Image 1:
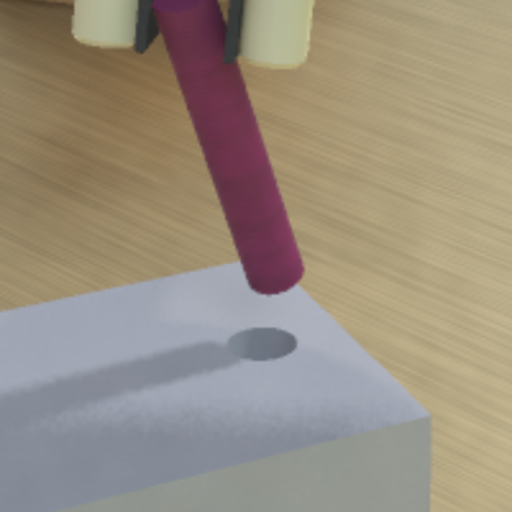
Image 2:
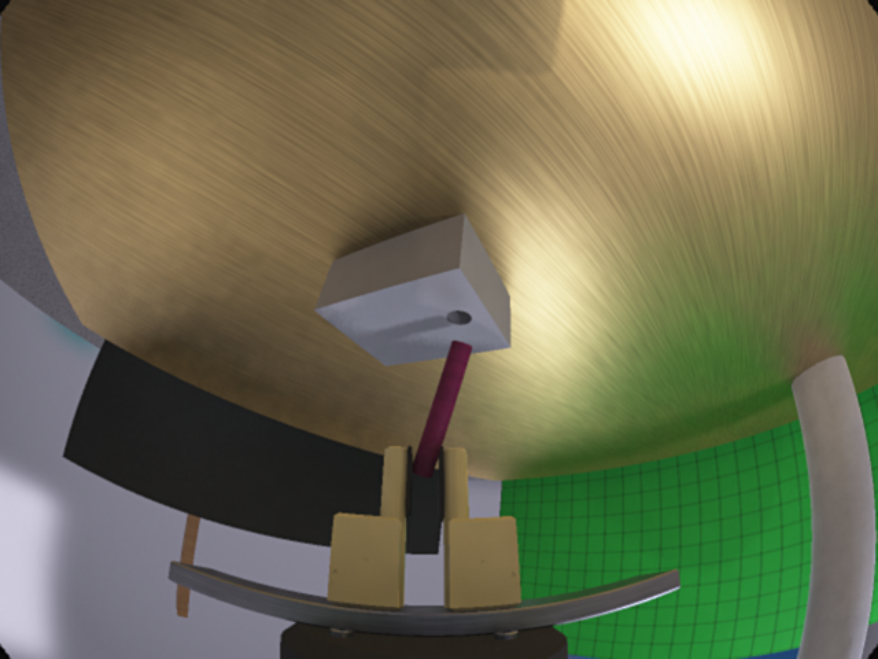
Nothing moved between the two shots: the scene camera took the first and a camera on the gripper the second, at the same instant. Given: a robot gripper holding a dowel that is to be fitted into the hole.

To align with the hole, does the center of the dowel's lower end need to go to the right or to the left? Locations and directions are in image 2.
Left
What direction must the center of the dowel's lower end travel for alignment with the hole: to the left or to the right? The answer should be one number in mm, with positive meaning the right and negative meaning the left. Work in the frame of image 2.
-1.7
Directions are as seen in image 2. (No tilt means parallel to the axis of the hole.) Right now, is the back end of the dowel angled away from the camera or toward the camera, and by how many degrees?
Away from the camera, 18 degrees
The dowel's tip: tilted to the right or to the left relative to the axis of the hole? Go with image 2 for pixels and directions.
Right
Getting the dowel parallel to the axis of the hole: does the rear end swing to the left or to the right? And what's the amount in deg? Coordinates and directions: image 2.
Right, 12°
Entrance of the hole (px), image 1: (262, 343)
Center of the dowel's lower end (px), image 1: (275, 274)
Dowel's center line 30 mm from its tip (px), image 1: (206, 68)
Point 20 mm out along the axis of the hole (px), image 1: (259, 181)
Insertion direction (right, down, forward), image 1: [-0.03, 0.93, 0.38]
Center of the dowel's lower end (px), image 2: (462, 344)
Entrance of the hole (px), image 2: (459, 318)
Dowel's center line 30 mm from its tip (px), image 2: (431, 442)
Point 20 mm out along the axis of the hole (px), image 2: (453, 377)
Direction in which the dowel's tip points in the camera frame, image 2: [0.30, -0.93, 0.22]
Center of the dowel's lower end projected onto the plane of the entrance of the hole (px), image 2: (464, 319)
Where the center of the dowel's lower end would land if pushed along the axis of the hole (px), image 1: (277, 345)
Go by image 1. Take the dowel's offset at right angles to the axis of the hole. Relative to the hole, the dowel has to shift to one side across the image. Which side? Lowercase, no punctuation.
left
